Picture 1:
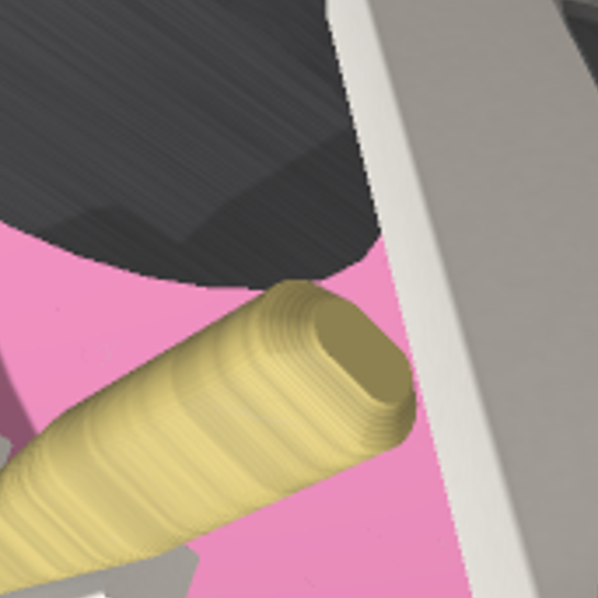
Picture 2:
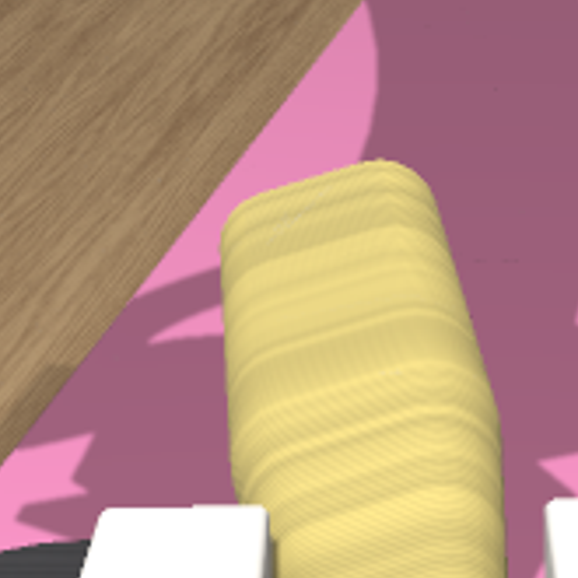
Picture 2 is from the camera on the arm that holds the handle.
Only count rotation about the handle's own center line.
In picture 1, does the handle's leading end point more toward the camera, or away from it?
Toward

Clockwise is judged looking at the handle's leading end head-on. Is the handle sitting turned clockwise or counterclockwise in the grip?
Clockwise

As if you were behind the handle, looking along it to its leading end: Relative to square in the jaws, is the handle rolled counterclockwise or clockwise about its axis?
Counterclockwise

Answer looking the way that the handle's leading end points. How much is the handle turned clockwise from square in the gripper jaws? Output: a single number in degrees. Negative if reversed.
-16
